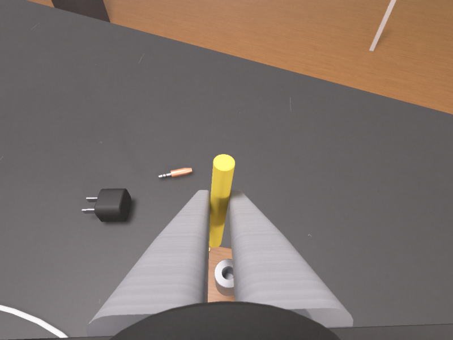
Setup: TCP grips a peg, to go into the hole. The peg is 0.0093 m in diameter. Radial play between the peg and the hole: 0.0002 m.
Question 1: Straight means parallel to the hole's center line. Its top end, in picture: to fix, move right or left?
left

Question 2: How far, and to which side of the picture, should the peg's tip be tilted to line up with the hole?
5° to the right

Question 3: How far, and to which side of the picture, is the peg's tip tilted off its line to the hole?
5° to the left

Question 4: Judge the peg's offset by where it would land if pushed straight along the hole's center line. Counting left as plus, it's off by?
9 mm

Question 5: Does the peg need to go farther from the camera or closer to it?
Closer to the camera, by 10 mm.

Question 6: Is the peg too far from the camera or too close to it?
Too far from the camera, by 10 mm.
